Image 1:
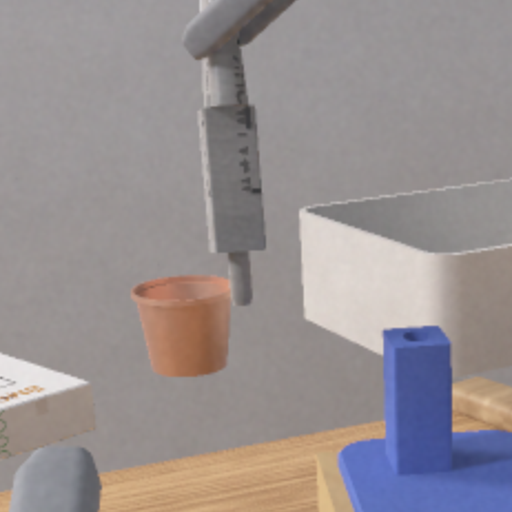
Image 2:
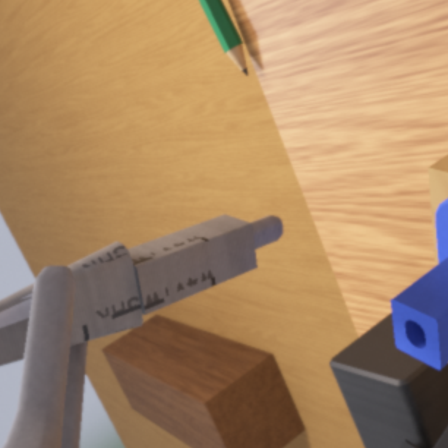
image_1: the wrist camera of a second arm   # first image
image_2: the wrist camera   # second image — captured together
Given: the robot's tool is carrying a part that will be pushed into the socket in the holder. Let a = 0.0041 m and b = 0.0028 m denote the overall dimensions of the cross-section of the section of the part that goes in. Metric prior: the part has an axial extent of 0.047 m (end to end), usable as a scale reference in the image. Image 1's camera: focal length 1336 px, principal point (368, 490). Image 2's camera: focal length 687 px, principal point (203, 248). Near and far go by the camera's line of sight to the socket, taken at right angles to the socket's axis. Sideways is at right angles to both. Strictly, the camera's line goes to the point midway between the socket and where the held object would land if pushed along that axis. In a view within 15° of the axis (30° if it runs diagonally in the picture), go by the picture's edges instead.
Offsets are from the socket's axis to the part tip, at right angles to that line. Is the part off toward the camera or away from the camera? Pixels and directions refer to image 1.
away from the camera
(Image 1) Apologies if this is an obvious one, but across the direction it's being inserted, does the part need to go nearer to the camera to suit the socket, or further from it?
nearer
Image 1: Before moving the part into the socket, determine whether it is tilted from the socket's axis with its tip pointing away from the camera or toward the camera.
Toward
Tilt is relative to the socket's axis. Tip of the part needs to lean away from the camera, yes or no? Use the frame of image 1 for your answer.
Yes
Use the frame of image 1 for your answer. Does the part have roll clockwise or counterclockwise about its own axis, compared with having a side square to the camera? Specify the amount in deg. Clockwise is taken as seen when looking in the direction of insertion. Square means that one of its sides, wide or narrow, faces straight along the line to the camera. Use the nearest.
Can't tell exactly from this view: probably between 4.0 degrees clockwise and 30.0 degrees counterclockwise. A closer look or another angle would help.
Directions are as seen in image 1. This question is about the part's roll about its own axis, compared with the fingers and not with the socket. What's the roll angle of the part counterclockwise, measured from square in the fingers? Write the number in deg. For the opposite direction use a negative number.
31.4
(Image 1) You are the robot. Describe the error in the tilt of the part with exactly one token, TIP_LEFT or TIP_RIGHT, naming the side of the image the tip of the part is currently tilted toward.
TIP_RIGHT
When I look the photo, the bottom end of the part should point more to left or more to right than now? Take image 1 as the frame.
left
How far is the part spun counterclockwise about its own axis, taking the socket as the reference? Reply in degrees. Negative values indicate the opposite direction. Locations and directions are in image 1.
5.0
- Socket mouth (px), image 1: (416, 336)
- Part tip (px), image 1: (242, 304)
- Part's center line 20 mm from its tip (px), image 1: (229, 151)
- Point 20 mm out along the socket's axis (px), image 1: (413, 179)
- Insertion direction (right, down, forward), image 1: [0.03, 0.92, 0.39]
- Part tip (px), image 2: (278, 225)
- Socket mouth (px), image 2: (415, 334)
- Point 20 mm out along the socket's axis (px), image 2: (307, 421)
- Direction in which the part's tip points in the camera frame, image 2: [0.81, -0.31, 0.49]
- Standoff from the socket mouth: 0.3 cm
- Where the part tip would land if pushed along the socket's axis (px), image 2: (291, 217)
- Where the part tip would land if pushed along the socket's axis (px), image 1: (243, 324)
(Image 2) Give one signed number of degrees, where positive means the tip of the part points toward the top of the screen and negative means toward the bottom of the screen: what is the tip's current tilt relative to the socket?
-8.0
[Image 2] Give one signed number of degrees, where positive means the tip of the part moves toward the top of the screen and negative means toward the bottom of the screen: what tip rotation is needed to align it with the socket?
8.0
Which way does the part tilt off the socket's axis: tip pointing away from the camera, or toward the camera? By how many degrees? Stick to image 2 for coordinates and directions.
7.2 degrees away
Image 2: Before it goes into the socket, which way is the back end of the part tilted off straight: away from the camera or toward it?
The back end is tilted 7.2° toward the camera.
